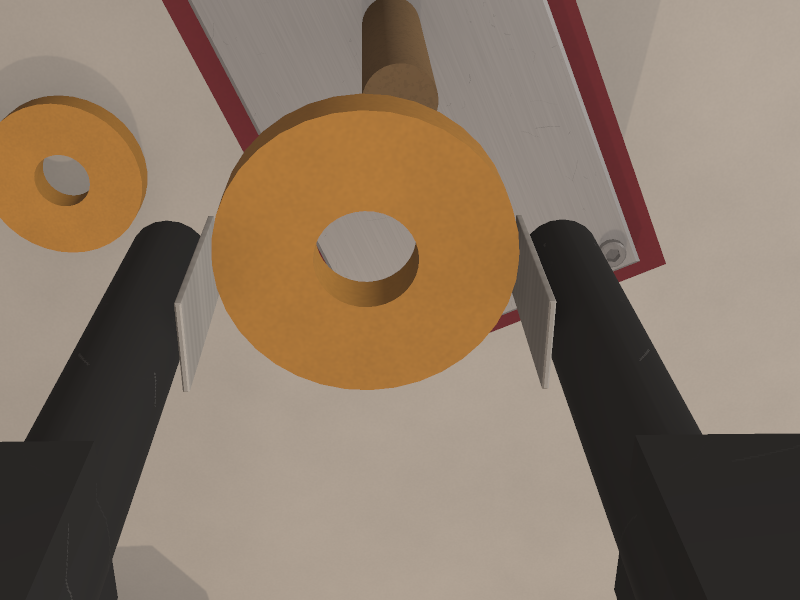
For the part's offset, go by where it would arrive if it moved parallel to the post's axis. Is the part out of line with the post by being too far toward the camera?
No
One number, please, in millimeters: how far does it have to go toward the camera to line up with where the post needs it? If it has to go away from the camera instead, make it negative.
+15.4 mm
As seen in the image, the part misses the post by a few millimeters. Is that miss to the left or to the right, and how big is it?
To the left, 6.4 mm
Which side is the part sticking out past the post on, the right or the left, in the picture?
left
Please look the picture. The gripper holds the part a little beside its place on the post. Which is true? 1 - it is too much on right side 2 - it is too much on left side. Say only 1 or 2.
2
